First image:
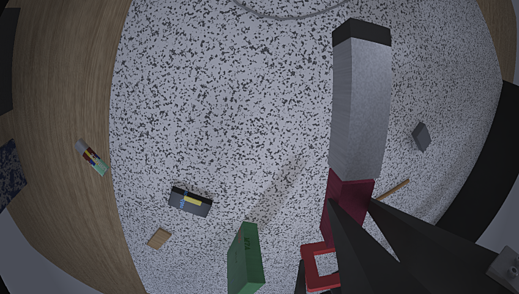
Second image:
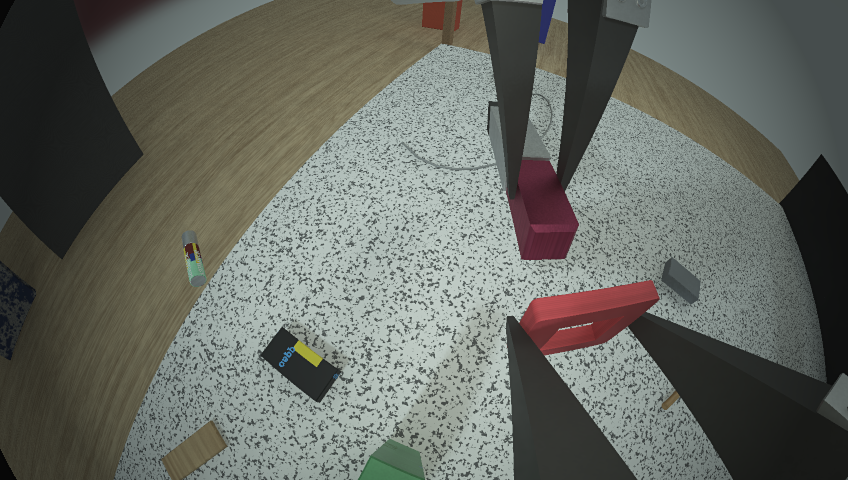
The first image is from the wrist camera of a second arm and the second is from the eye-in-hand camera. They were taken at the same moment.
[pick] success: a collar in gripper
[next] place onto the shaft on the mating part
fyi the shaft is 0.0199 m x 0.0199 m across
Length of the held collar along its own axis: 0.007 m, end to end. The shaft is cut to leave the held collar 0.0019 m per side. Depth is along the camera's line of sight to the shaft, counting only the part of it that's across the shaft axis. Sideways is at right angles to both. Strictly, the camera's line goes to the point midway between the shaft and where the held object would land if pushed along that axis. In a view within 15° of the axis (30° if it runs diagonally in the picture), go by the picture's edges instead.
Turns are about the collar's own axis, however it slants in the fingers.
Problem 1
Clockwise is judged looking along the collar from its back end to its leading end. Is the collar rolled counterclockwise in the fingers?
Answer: Yes
